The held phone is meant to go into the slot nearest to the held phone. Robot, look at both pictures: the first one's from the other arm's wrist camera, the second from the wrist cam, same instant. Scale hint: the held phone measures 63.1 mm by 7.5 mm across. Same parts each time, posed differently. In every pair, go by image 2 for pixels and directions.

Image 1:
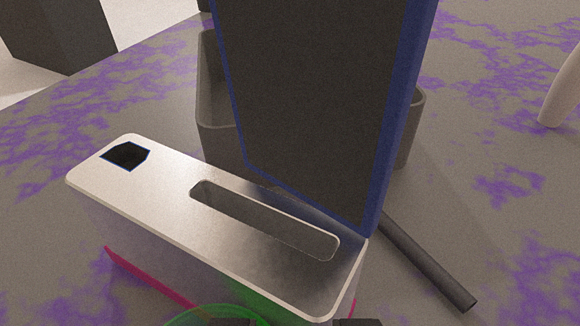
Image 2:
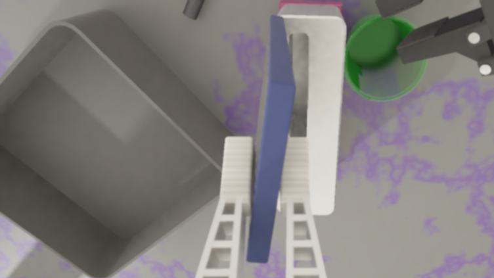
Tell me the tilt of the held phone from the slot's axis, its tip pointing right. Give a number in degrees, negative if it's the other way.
-5
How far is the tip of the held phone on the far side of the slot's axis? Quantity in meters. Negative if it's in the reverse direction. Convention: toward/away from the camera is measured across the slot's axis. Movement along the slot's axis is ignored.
-0.008
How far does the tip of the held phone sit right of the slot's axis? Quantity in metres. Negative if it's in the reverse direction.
-0.019
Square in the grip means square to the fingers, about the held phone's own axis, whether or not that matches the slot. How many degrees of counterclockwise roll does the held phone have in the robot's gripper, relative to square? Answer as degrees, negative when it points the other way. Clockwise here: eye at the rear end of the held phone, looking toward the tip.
-9
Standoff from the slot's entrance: 0.004 m

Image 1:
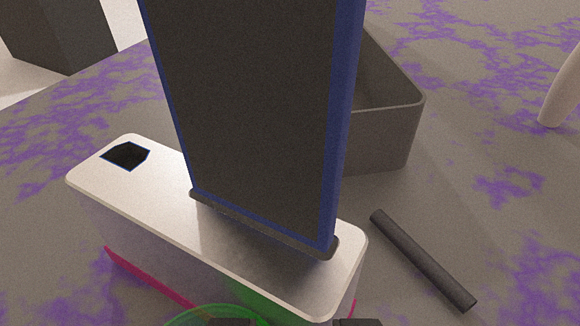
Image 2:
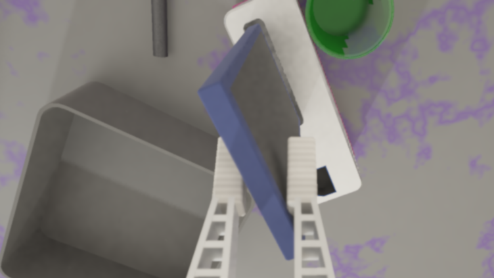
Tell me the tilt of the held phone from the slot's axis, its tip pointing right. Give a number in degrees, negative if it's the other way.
0
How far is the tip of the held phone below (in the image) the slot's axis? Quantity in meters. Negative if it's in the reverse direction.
0.000
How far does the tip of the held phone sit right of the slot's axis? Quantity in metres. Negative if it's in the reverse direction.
0.000
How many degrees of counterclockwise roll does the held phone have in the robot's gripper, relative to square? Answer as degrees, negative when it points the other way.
22
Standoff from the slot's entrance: 0.001 m

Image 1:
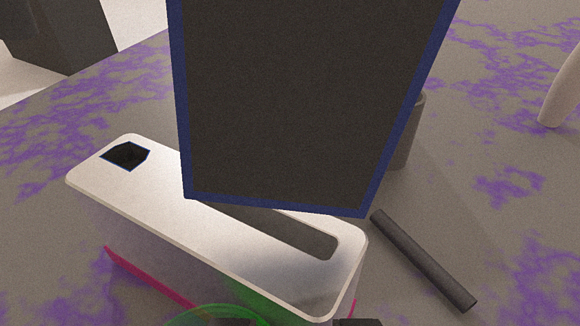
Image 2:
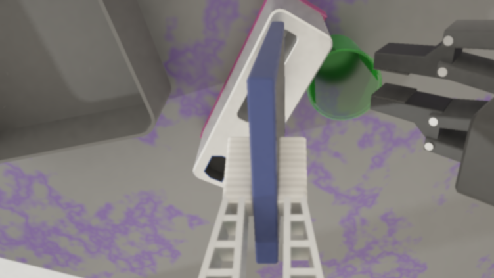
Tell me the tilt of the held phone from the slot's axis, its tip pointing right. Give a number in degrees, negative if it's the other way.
3
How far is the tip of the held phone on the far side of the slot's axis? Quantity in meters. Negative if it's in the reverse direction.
-0.008
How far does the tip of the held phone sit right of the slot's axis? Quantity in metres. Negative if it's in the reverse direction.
0.008
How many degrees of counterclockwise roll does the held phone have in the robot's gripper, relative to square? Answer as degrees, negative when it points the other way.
0
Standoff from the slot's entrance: 0.017 m

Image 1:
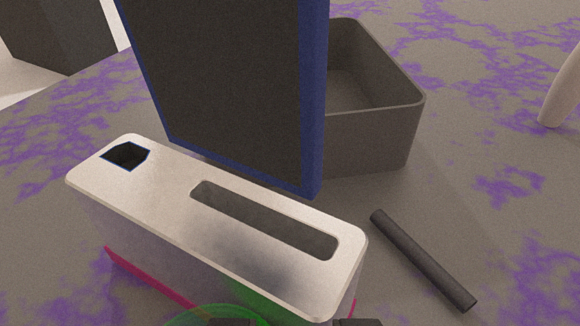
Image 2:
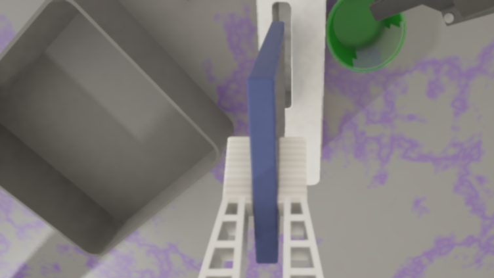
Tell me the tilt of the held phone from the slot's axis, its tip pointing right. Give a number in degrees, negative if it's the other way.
-3
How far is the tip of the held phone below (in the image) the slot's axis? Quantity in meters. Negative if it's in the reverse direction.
0.006
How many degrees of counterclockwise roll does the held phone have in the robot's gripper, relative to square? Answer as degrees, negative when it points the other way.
0
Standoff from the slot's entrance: 0.026 m

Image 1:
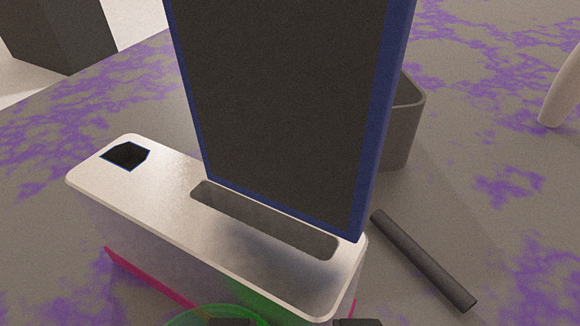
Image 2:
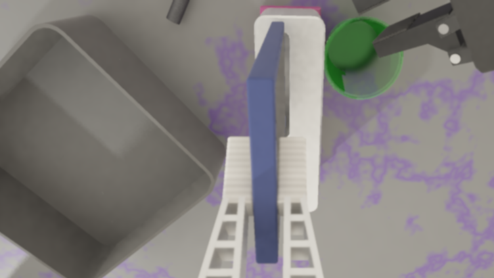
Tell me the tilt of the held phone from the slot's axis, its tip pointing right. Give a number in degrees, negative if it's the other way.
0
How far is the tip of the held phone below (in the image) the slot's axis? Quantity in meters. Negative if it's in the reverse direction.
-0.010
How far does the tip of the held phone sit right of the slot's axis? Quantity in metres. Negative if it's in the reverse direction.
0.000
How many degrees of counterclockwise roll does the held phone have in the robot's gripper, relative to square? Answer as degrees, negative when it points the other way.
0
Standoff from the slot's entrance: 0.013 m
